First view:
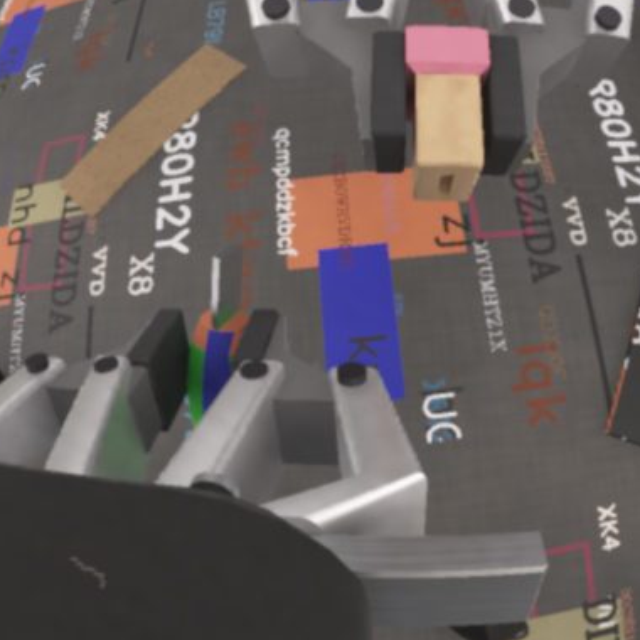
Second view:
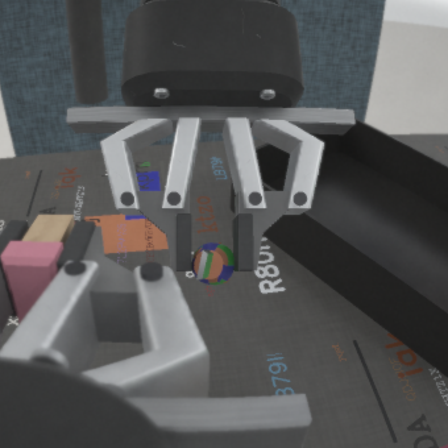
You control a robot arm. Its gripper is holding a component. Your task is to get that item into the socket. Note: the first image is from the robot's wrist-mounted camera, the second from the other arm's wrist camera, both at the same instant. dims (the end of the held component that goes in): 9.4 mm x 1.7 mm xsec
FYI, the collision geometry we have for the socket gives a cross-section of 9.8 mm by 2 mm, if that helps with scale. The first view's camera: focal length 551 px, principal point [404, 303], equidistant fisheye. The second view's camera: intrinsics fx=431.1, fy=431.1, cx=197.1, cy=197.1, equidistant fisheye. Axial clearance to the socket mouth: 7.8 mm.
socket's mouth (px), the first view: [445, 185]
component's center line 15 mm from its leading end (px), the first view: [224, 323]
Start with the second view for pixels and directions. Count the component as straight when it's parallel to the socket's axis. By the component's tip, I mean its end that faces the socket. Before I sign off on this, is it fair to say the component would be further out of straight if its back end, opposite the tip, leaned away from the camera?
Yes
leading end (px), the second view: [202, 265]
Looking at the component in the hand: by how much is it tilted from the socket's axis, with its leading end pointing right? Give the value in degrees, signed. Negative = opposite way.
-16.9
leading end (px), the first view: [227, 250]
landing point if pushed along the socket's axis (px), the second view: [202, 281]
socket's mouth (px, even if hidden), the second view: [60, 243]
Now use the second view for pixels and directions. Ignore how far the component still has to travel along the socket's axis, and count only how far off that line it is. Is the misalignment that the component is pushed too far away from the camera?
Yes
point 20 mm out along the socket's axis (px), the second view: [77, 209]
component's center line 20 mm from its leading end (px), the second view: [210, 264]
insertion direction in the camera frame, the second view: [0.02, 0.43, -0.91]
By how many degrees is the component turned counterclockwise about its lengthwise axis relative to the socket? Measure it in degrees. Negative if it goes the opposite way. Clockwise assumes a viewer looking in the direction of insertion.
9.8
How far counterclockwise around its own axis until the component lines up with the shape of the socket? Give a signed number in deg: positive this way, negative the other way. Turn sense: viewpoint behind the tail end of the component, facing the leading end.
-9.8
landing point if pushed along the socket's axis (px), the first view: [230, 209]
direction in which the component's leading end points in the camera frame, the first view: [0.18, -0.89, -0.43]
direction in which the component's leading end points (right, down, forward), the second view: [-0.15, -0.13, -0.98]
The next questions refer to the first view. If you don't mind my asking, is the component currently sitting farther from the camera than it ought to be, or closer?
farther
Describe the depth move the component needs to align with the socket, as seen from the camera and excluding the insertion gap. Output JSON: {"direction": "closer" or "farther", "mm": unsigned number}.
{"direction": "closer", "mm": 17}
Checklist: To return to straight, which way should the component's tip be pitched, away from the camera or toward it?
The tip should be pitched 33.7° away from the camera.
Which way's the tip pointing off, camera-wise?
Toward the camera.
